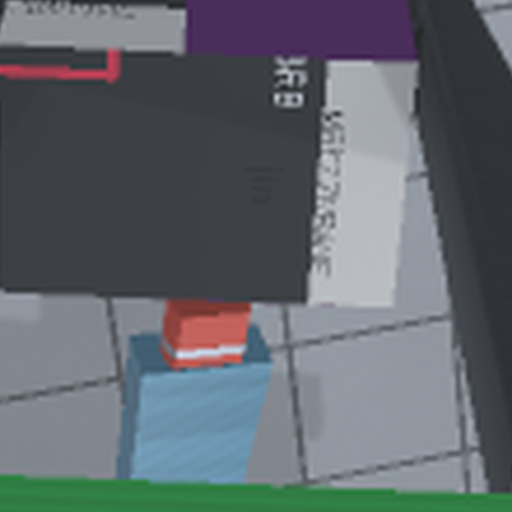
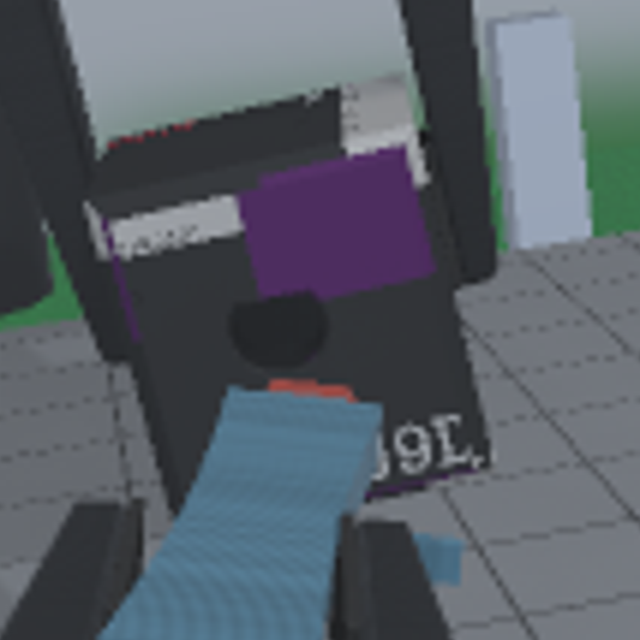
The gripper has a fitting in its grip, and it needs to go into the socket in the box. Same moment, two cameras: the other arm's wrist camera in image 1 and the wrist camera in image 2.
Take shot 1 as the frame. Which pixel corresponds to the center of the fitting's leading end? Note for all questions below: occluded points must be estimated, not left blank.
[209, 299]
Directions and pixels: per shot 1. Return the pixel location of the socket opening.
[189, 184]
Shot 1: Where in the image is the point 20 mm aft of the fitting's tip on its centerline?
[180, 469]
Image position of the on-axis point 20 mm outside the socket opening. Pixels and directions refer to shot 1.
[180, 352]
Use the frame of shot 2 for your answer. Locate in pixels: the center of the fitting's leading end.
[310, 407]
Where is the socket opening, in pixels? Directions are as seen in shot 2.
[278, 328]
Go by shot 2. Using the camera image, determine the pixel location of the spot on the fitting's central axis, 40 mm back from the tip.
[243, 587]
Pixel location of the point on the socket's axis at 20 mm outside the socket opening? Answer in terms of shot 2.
[274, 406]
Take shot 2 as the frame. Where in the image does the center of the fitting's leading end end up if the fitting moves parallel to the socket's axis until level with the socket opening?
[309, 345]
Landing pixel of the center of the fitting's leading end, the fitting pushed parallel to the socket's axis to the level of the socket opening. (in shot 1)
[217, 168]
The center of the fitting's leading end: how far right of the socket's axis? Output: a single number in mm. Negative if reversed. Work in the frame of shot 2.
3.2
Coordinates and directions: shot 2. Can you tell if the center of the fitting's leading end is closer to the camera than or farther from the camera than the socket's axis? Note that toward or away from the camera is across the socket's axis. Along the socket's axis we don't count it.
Farther
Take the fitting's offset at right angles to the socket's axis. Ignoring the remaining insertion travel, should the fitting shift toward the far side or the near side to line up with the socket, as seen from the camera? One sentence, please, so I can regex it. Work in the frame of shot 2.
It should shift toward the near side.
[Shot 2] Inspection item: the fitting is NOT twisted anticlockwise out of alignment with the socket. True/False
True
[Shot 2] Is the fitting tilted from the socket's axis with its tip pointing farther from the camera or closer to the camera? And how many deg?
Farther, 4 deg
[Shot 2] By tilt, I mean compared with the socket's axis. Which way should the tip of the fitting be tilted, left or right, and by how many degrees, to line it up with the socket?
Left, 7 degrees
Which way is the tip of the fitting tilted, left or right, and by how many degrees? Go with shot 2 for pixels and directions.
Right, 7 degrees
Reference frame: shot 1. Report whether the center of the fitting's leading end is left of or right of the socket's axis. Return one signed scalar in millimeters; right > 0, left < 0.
2.6
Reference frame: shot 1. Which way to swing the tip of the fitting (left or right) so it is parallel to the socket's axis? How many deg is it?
Left, 6 deg
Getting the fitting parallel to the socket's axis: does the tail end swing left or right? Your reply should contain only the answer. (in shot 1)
Right
